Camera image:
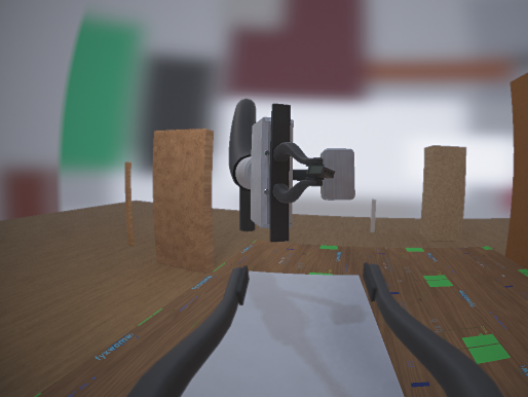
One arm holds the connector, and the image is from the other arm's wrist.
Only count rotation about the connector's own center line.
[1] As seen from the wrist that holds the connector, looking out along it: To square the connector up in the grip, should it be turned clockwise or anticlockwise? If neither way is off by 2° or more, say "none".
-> clockwise
